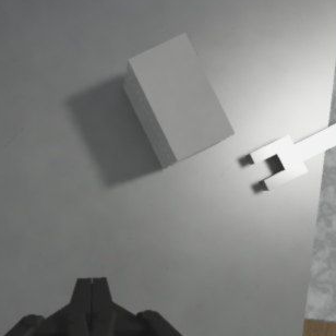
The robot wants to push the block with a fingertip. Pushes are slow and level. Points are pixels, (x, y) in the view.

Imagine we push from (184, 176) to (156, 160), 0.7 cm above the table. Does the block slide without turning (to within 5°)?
No.
